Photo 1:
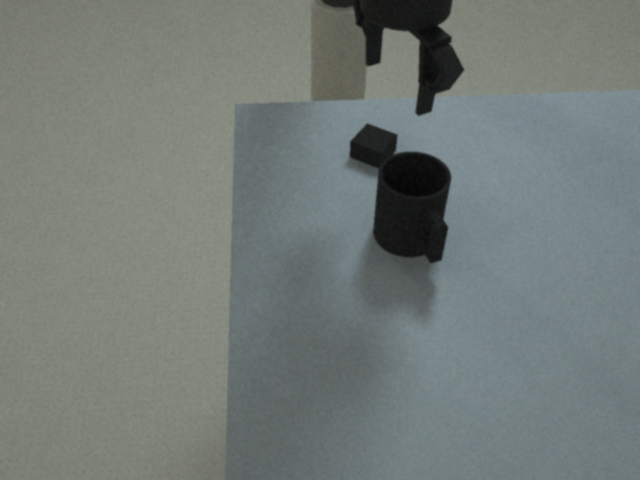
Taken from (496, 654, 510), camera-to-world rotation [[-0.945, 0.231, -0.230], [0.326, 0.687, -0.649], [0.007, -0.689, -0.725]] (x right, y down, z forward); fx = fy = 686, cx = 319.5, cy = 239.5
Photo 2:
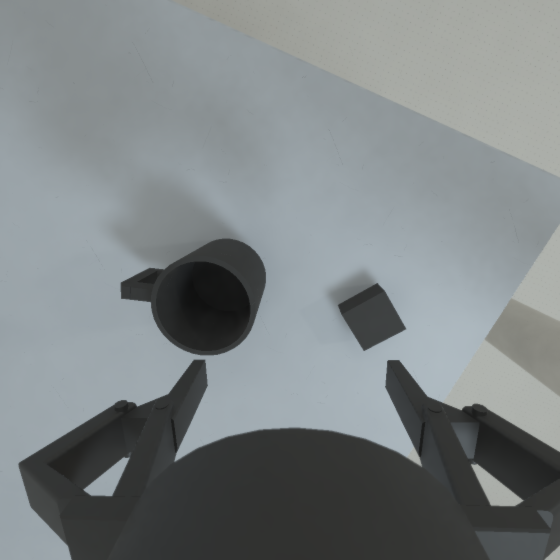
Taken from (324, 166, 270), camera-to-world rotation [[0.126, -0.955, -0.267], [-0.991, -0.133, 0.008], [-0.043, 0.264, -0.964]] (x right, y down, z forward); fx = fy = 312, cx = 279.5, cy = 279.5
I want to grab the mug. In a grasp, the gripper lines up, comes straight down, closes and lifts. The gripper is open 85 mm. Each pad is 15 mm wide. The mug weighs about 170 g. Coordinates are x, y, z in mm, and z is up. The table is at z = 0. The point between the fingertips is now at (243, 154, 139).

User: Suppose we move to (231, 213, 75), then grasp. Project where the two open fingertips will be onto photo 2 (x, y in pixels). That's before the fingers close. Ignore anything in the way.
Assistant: (146, 325) and (269, 325)

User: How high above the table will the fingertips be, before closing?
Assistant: 75 mm

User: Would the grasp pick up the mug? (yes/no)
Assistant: yes

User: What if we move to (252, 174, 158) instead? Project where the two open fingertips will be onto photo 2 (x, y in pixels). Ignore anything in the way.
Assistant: (148, 374) and (356, 376)

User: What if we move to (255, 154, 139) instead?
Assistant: (208, 351) and (391, 352)
